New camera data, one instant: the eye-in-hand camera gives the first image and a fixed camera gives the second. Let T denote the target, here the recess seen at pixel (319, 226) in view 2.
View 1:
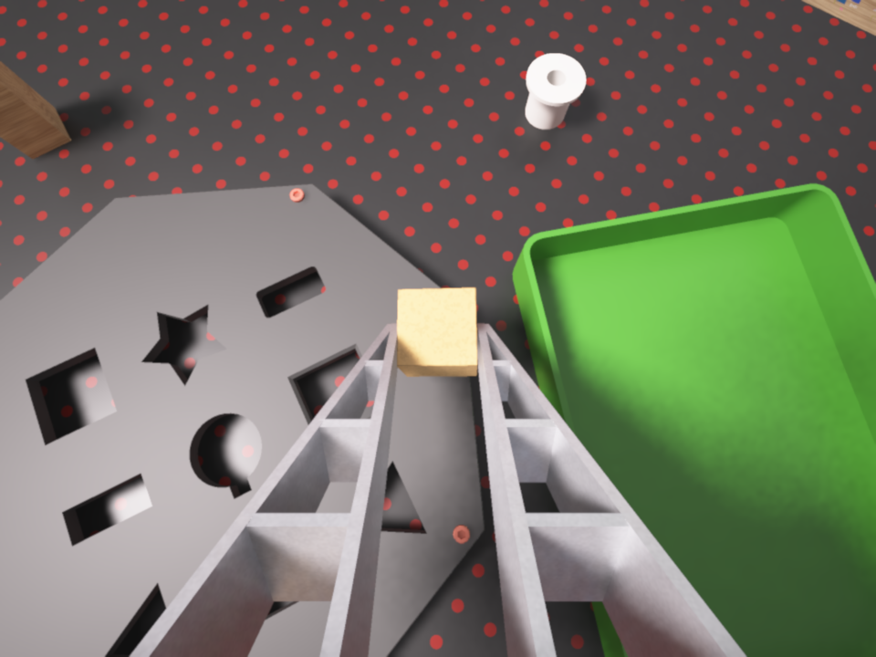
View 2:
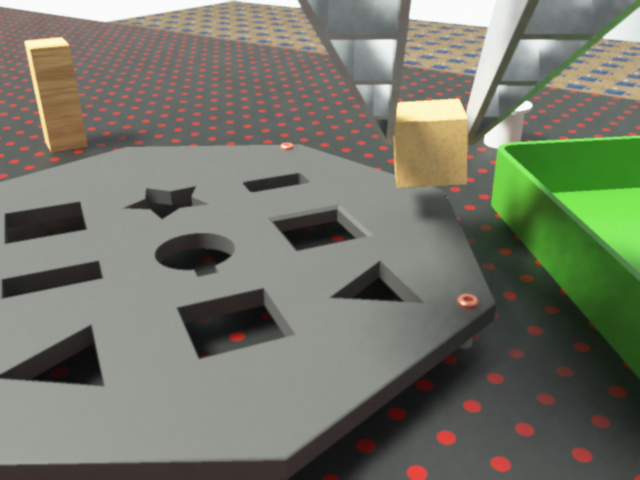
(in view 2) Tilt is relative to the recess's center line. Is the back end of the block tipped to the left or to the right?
left
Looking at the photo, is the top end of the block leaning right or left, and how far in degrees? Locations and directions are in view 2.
Left, 4°
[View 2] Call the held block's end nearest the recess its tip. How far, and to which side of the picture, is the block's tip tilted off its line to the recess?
4° to the right
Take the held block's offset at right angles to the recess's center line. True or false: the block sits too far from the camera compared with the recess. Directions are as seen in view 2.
True
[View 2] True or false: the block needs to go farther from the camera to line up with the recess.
False
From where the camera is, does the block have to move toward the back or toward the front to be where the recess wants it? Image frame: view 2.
front
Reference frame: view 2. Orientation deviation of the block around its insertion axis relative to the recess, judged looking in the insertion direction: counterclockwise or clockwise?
clockwise
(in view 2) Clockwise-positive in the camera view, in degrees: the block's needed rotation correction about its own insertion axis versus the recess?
-27°
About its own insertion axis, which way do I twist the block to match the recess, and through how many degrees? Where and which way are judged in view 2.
Counterclockwise, through 27 degrees.
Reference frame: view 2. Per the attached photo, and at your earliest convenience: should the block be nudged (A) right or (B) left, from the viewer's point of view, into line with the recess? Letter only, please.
B
